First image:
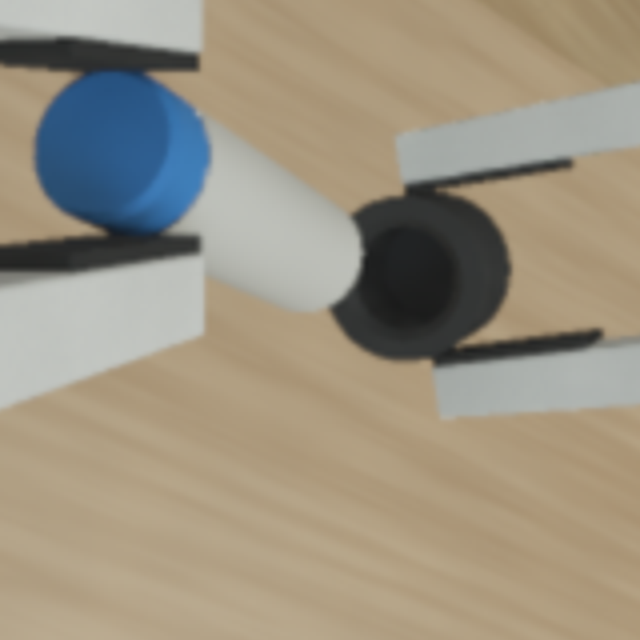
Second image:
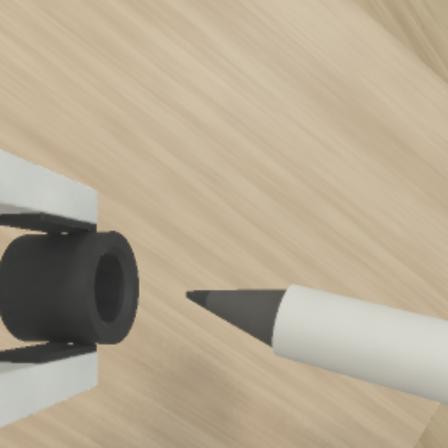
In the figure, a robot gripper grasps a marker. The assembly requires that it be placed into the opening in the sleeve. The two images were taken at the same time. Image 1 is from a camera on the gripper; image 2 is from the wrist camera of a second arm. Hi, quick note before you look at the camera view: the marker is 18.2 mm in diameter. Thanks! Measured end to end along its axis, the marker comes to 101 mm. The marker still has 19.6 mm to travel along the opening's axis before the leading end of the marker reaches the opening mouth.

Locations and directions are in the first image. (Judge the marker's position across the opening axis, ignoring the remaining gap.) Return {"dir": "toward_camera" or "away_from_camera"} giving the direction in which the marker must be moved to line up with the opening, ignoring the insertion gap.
{"dir": "toward_camera"}
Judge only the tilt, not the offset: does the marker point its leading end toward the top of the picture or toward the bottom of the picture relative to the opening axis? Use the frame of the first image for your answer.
down
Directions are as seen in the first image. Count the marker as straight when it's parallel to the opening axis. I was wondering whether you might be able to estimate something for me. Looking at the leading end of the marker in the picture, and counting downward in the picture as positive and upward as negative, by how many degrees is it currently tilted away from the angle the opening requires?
+13°
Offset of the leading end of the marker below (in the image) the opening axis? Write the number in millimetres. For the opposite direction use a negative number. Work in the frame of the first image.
-2
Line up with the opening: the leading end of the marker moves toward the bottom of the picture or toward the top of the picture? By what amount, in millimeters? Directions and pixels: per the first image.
2 mm down
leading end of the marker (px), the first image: [353, 281]
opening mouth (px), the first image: [401, 279]
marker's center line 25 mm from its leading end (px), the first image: [309, 256]
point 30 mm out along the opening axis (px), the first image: [356, 294]
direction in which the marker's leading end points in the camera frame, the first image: [0.28, 0.26, 0.92]
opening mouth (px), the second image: [115, 287]
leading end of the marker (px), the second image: [186, 294]
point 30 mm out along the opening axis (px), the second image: [220, 287]
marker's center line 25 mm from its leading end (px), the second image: [276, 317]
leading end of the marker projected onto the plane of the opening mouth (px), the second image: [120, 294]
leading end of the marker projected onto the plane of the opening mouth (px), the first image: [383, 272]
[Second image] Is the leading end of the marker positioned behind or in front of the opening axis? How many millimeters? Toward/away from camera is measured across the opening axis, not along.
3 mm behind
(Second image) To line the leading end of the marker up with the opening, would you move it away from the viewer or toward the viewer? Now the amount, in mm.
3 mm toward
